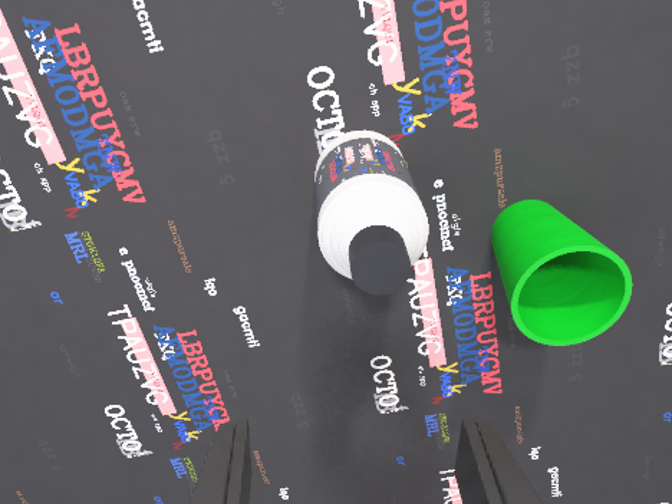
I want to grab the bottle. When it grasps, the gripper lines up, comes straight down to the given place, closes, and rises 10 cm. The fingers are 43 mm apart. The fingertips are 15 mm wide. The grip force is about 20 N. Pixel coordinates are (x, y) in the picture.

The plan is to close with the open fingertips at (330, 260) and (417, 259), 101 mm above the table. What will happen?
It's held firmly, and lifts cleanly.
